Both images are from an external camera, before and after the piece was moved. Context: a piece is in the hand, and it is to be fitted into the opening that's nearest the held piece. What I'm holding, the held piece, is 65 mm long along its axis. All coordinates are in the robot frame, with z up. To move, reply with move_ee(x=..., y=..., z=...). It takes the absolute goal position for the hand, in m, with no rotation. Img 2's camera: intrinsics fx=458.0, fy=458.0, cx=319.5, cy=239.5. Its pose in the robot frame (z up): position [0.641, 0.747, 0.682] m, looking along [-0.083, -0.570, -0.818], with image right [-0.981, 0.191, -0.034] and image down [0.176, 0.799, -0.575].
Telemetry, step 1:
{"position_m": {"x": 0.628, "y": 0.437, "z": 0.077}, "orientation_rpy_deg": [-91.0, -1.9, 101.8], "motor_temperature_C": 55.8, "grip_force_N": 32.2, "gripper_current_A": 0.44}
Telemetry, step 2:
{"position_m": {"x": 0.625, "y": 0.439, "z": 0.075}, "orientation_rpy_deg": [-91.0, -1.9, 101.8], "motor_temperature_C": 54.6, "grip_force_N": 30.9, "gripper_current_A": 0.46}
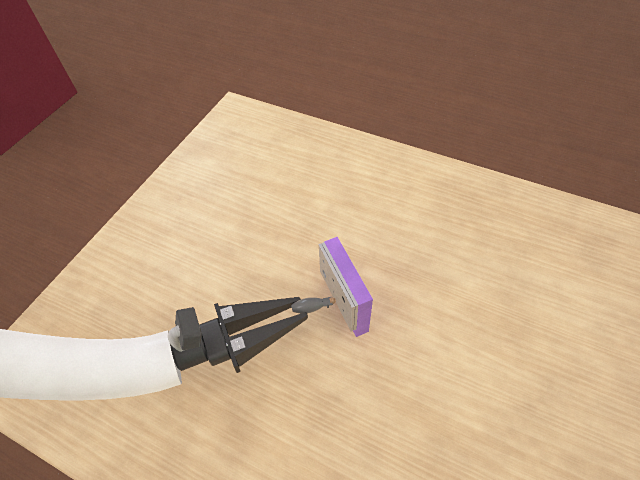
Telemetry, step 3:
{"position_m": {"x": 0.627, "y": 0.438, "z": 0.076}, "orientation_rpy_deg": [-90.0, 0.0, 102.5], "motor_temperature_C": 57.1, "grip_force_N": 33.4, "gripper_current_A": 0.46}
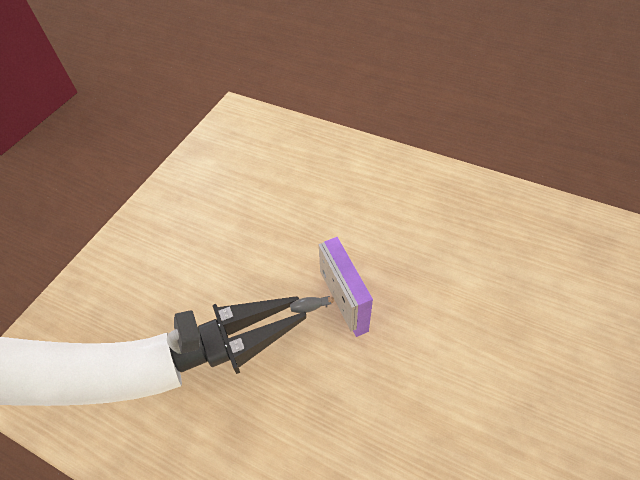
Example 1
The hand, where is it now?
{"x": 0.627, "y": 0.438, "z": 0.076}
